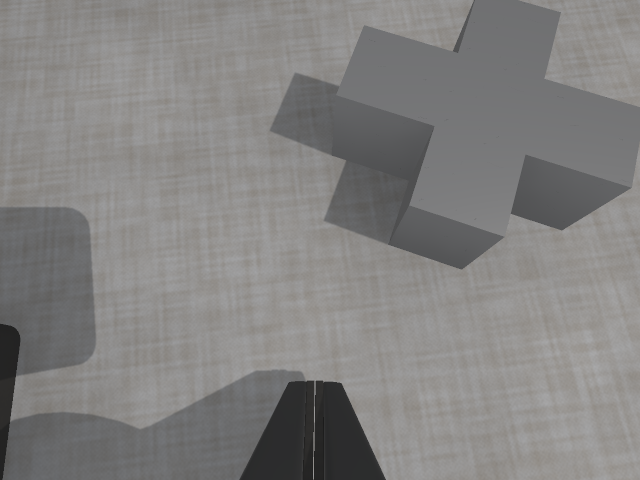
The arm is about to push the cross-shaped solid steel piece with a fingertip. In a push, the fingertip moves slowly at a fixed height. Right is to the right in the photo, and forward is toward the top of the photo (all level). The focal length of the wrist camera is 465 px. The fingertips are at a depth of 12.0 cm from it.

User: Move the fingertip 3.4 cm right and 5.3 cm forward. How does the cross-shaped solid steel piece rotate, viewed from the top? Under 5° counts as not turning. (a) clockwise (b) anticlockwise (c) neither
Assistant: c
